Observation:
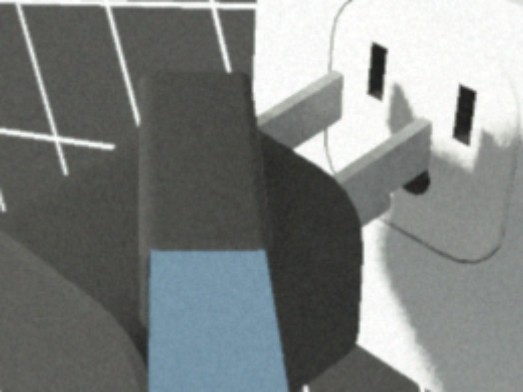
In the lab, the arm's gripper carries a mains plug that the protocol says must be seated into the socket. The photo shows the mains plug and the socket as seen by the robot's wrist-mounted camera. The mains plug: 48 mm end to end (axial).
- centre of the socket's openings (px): [415, 130]
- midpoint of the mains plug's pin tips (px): [380, 152]
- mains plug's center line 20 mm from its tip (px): [256, 235]
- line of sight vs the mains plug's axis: 52°
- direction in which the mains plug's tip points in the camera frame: [0.75, -0.45, 0.49]
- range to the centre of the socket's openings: 17.7 cm
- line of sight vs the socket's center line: 47°
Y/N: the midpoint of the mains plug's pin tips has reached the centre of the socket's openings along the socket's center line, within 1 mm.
no
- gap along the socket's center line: 6.0 mm
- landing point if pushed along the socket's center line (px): [415, 132]
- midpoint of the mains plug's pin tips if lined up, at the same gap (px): [381, 150]
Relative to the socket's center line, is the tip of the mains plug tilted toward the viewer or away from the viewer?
toward
